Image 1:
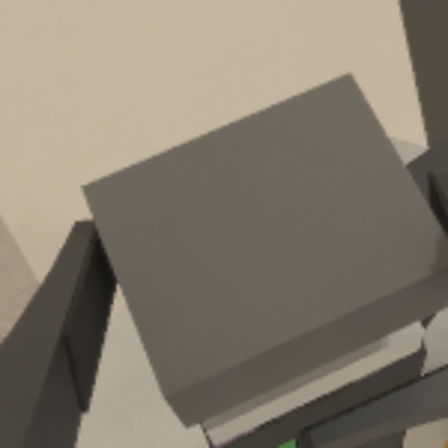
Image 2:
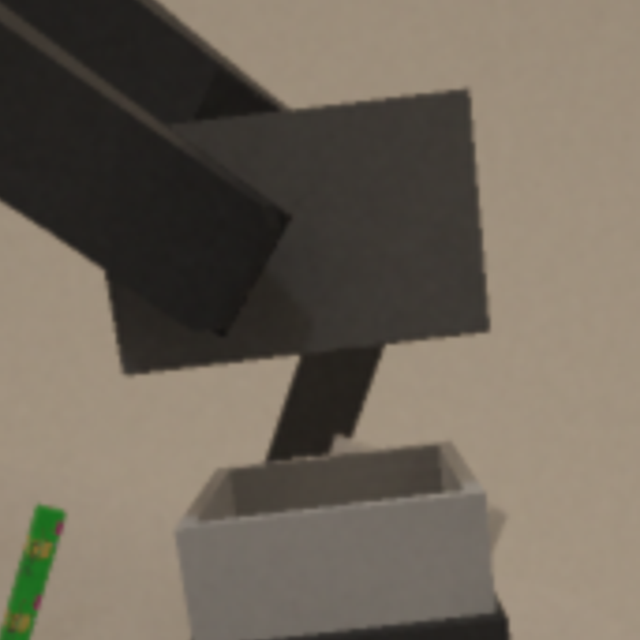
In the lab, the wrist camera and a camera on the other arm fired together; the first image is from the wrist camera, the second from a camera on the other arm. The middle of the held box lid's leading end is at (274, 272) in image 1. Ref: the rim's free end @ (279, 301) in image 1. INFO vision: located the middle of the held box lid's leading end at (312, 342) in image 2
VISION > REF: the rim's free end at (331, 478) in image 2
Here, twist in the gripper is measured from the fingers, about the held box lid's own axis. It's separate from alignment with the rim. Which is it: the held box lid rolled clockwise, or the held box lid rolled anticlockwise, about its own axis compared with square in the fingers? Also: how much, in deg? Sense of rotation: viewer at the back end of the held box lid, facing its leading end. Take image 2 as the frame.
Anticlockwise, 18°
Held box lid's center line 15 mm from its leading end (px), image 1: (267, 240)
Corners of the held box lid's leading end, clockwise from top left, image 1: (111, 239), (350, 135), (447, 308), (186, 429)
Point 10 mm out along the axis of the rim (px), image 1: (275, 284)
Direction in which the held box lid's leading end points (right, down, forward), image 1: [0.07, 0.46, 0.88]
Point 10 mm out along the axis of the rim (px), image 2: (321, 396)
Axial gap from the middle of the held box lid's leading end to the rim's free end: 16 mm
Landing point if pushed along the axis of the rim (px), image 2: (330, 478)
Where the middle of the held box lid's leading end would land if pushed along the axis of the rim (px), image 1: (280, 302)
